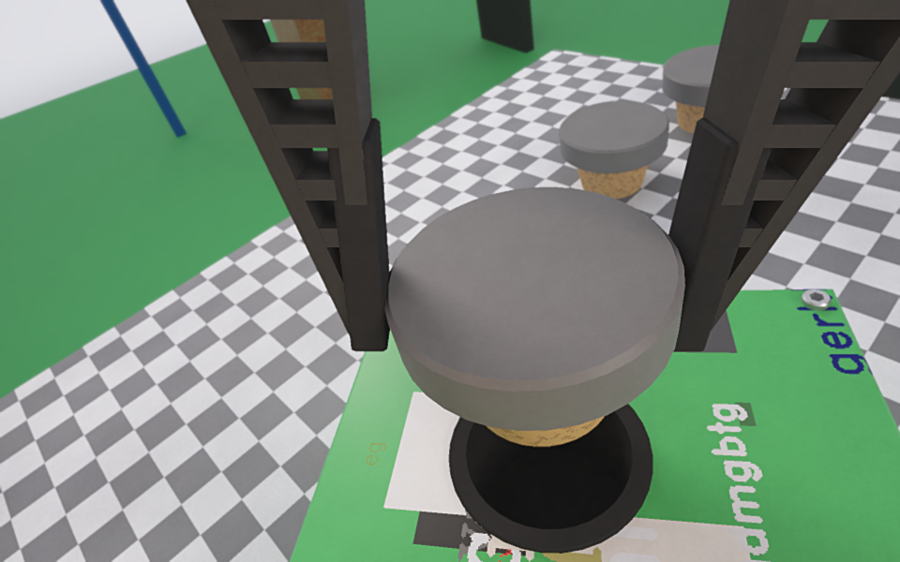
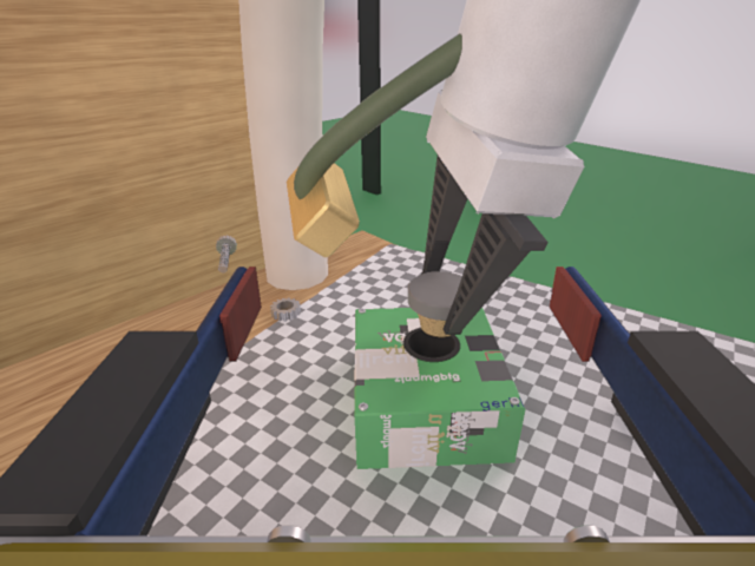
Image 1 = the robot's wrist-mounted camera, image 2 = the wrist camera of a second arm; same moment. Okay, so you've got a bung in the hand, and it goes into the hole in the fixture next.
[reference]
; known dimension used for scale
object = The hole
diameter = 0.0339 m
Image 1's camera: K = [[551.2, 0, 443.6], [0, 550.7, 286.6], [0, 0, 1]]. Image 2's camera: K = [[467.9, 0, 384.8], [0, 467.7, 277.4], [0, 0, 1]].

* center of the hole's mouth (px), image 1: (546, 447)
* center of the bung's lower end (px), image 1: (539, 383)
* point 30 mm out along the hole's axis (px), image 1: (534, 355)
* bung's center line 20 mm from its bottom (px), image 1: (531, 312)
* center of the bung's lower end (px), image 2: (439, 324)
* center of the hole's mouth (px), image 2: (431, 342)
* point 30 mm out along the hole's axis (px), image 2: (433, 307)
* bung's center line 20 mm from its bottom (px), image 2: (441, 300)
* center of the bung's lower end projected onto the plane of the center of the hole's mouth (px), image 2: (438, 341)
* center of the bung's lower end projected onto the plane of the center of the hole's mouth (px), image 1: (545, 426)
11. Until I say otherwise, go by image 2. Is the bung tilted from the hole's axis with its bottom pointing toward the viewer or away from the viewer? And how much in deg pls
0.0 deg
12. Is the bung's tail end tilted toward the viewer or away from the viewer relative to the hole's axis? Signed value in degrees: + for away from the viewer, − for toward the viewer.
0.0
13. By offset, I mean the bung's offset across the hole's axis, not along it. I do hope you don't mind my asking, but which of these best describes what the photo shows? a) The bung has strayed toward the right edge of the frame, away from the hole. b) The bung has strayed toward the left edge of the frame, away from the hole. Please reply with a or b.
a
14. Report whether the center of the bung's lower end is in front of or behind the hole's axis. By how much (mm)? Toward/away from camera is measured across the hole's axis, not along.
behind, 1.4 mm
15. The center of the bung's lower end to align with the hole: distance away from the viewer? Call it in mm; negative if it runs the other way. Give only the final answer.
-1.4
